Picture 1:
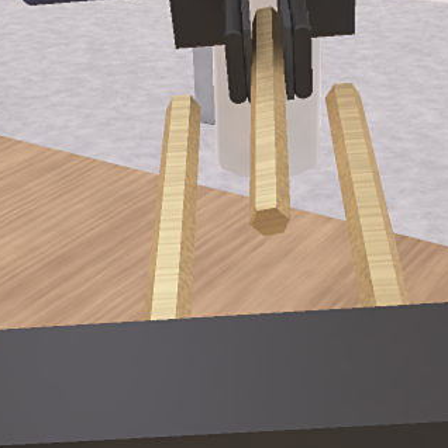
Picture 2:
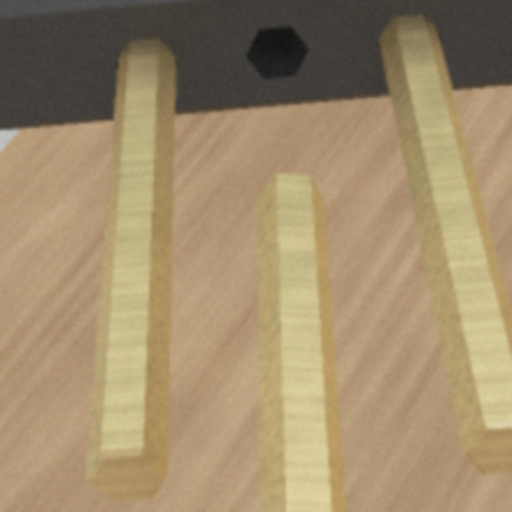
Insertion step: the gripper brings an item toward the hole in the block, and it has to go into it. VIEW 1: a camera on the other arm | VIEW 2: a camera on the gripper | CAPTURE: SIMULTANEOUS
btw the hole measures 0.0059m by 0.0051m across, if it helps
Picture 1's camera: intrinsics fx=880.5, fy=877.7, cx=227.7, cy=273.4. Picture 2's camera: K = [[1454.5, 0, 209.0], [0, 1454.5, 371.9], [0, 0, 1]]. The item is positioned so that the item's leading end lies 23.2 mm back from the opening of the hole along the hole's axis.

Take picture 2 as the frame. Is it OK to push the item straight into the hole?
Not yet. Roll the item 9.1 degrees counterclockwise, as seen from its back end. Then guide it straight in.
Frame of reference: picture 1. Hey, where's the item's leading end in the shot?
(269, 221)
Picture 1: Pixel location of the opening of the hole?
(278, 355)
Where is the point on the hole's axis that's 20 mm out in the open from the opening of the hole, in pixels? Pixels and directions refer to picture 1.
(270, 237)
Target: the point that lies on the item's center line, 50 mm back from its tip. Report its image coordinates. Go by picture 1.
(267, 43)
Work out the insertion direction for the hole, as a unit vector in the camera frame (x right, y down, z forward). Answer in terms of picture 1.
[0.00, 0.64, -0.77]
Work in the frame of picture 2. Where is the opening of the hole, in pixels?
(277, 53)
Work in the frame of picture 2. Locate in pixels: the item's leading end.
(290, 196)
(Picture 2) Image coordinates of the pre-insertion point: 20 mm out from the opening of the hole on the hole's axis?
(288, 174)
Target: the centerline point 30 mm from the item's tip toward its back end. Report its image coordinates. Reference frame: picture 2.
(301, 466)
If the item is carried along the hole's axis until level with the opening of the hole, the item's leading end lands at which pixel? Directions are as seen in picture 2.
(277, 53)
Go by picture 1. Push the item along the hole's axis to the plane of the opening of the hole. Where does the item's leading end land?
(278, 355)
